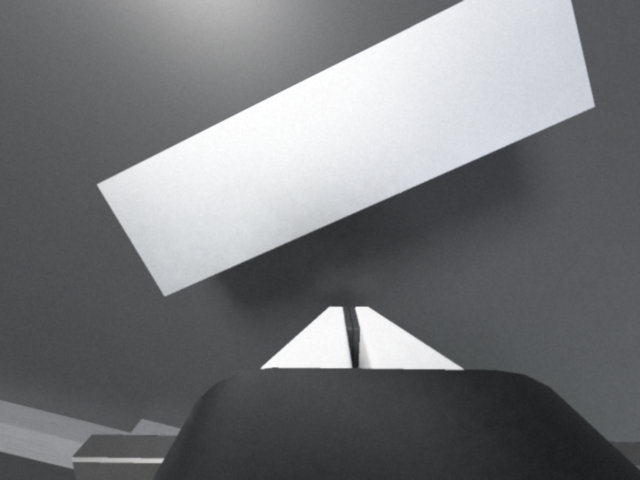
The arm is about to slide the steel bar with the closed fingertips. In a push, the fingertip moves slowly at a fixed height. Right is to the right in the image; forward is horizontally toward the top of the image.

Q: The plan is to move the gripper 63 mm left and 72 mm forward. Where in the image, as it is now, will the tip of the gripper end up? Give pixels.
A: [170, 134]

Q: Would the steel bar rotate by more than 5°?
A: Yes
